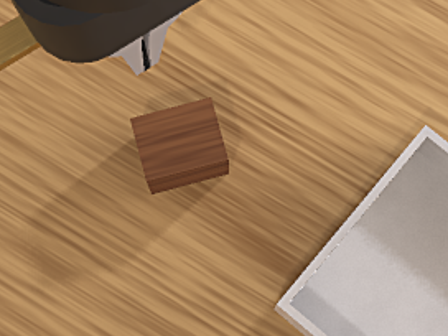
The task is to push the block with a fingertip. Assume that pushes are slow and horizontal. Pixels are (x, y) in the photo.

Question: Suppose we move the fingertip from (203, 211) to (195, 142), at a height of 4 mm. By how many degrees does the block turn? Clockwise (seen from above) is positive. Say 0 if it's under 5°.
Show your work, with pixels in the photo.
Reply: In the photo, it goes mostly up.
The center of mass is at (180, 147). Projected to the push's height, it's at (181, 152).
The push's line passes right of the center of mass.
Pushing up, right of the center of mass, turns it counterclockwise.
Answer: -23
